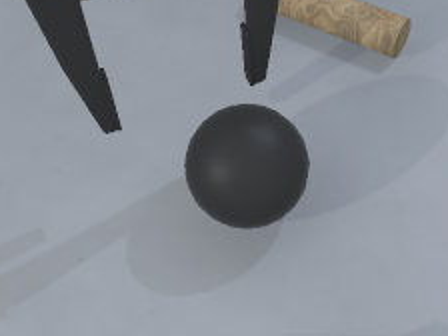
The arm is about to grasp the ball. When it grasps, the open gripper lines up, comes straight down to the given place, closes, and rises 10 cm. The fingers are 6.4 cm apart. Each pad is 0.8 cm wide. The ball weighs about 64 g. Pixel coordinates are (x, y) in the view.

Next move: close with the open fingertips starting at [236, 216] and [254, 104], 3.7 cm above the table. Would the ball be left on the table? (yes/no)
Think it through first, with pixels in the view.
Way in: clear.
The fingers overlap it by 2.2 cm from their tips.
Width at the pads: 5.6 cm
Once gripped, the pads press on it about 10° from head-on.
Weight: about 64 g
Center of mass: [247, 166], 0.1 cm horizontally from the middle of where it's gripped
The pads can hold that.
Answer: no
